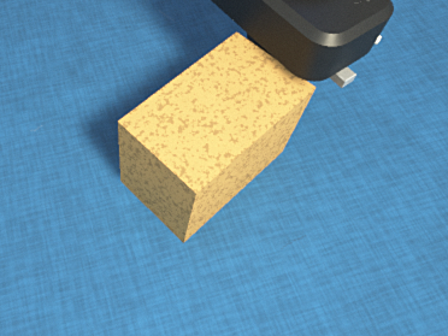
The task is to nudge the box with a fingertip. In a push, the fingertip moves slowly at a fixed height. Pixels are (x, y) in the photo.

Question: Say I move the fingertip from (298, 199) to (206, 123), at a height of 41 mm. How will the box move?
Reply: It slides along with almost no turn.
